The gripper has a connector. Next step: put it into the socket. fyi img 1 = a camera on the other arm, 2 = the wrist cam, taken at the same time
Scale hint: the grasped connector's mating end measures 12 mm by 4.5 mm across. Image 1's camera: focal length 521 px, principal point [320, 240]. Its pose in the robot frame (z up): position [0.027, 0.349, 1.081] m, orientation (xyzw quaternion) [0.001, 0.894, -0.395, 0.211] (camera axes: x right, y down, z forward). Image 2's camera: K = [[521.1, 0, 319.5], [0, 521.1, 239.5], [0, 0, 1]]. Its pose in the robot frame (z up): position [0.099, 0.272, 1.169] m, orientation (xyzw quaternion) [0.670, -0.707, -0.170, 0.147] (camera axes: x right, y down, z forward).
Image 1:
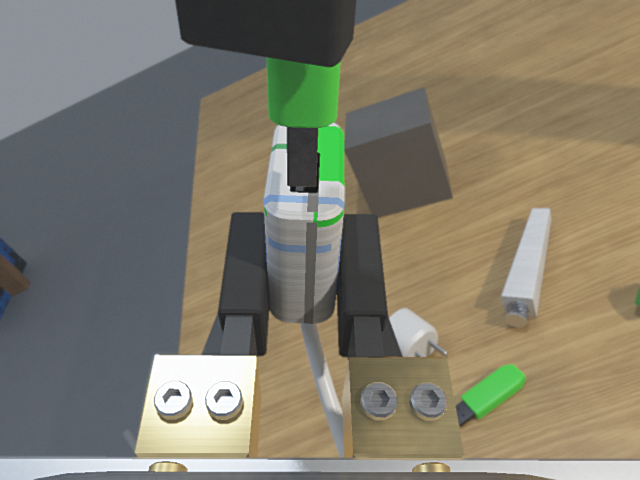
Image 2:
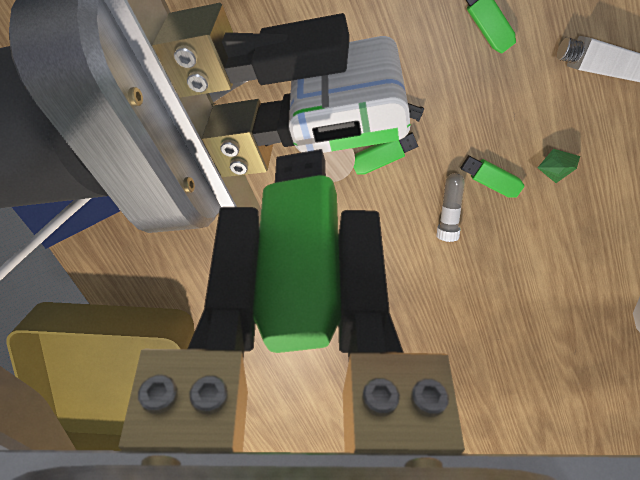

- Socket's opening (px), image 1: [305, 171]
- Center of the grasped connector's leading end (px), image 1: [302, 164]
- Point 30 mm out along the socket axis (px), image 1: [309, 6]
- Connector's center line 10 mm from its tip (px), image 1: [303, 109]
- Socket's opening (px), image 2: [336, 131]
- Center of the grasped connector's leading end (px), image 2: [301, 158]
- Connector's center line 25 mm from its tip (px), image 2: [299, 233]
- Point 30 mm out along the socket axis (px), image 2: [340, 216]
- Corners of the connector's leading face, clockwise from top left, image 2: [276, 156], [321, 148], [325, 161], [280, 168]
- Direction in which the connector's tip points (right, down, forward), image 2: [-0.01, -0.77, 0.63]
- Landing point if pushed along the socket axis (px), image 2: [301, 137]
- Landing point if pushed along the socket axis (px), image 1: [302, 204]
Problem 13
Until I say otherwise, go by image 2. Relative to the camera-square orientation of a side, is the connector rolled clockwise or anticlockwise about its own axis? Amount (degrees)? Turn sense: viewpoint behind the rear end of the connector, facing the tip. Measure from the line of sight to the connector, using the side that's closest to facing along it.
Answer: Anticlockwise, 15°
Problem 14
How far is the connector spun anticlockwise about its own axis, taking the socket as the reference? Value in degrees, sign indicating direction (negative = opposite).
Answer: 1
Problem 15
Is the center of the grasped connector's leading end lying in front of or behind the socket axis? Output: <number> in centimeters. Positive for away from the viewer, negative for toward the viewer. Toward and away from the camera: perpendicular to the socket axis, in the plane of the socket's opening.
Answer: 0.2
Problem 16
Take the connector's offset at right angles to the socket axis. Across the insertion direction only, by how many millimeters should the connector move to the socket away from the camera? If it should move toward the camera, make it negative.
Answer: -2 mm
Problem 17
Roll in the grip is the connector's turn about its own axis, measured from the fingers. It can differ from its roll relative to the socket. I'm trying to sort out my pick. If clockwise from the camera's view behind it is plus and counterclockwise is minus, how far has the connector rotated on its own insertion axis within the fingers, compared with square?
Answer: -15°
